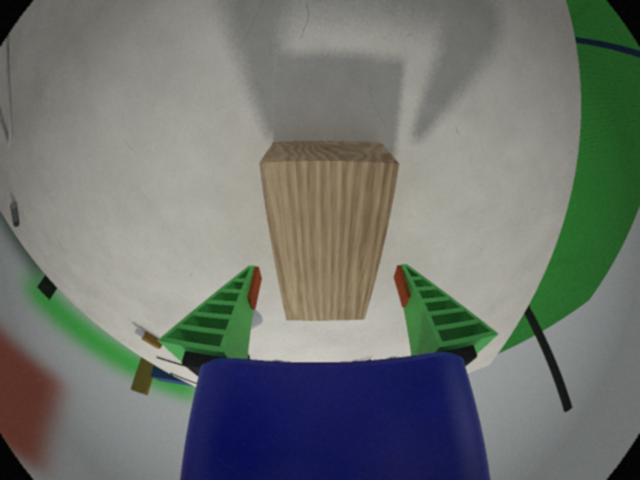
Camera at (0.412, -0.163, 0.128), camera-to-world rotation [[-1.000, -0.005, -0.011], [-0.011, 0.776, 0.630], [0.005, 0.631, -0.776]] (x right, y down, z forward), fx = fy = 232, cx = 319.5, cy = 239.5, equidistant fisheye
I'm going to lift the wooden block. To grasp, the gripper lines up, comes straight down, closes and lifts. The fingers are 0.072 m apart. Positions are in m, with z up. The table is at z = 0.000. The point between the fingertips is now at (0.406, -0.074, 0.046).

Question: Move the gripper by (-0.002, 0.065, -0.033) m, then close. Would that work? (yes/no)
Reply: yes

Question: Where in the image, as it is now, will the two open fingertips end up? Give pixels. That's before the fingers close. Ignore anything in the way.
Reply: (283, 296) and (370, 295)

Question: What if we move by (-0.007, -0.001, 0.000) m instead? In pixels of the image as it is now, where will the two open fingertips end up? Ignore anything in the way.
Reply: (273, 271) and (406, 269)

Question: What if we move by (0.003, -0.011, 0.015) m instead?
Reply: (245, 279) and (402, 277)

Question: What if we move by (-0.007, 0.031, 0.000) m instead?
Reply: (279, 305) and (393, 303)

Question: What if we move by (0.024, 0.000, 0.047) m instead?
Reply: (192, 347) and (361, 356)

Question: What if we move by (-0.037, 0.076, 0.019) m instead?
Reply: (326, 360) and (418, 353)

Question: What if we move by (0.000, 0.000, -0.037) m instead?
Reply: (271, 230) and (381, 230)

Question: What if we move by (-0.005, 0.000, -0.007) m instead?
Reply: (271, 262) and (399, 261)
